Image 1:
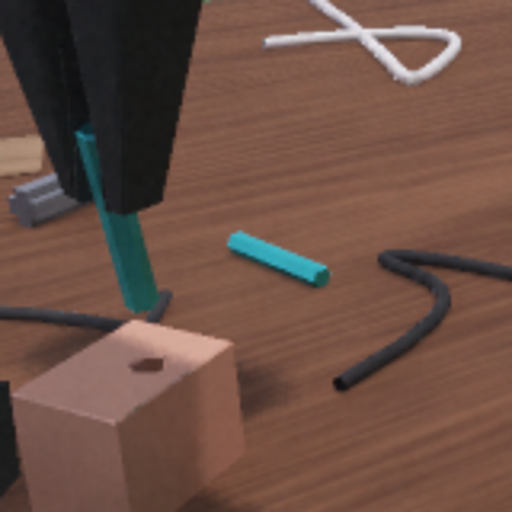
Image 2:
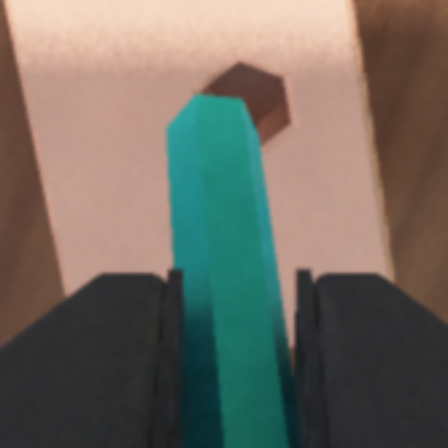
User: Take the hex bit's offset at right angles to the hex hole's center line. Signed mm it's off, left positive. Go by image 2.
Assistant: 2.4 mm
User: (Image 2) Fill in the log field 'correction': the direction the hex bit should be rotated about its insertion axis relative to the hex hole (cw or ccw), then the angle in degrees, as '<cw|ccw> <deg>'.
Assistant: cw 12
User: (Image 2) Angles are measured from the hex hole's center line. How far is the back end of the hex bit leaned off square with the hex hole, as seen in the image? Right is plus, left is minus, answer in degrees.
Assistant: 7°
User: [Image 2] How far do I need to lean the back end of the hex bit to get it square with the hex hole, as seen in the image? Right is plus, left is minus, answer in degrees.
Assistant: -7°
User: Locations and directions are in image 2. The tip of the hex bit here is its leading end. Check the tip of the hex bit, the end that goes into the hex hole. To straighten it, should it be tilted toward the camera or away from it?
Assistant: Away from it
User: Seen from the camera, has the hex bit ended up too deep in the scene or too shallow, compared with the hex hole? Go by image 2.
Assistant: Too shallow
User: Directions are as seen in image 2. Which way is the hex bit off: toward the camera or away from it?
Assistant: Toward the camera, 1.9 mm.
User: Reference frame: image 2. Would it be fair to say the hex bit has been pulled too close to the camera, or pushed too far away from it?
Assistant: pulled
